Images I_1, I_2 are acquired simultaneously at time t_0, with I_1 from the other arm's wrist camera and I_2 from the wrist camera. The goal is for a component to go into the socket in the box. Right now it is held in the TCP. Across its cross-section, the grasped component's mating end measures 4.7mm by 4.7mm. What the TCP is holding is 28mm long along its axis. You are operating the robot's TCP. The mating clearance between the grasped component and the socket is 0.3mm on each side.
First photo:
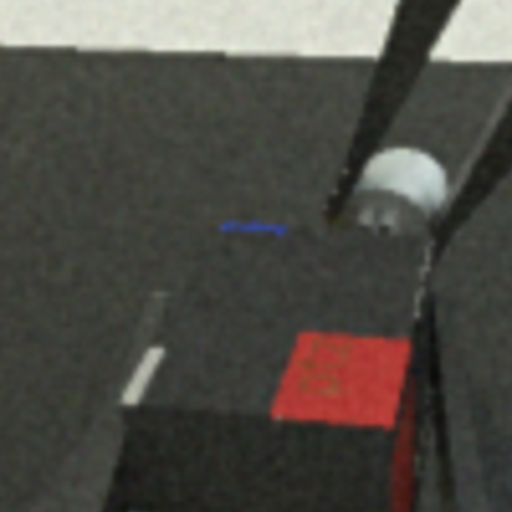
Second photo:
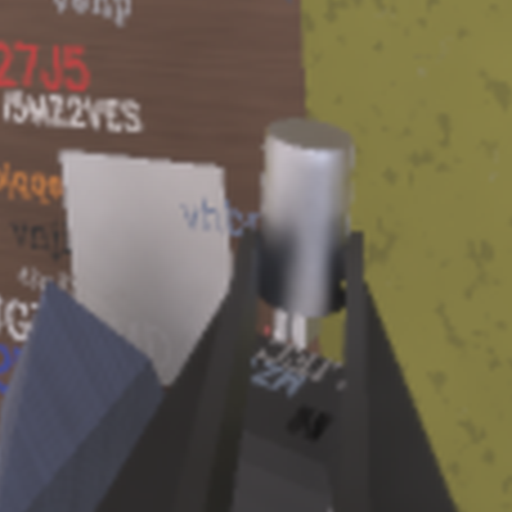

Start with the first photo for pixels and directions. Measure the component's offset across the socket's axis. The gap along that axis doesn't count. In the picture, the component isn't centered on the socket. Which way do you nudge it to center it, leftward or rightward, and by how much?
Rightward, 1.4 mm

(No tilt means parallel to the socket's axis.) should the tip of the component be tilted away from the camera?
yes

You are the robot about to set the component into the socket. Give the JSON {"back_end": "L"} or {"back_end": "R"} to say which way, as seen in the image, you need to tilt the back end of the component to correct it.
{"back_end": "L"}

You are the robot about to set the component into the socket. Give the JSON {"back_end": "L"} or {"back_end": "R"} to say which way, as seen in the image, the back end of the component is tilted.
{"back_end": "R"}

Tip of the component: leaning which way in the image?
Left
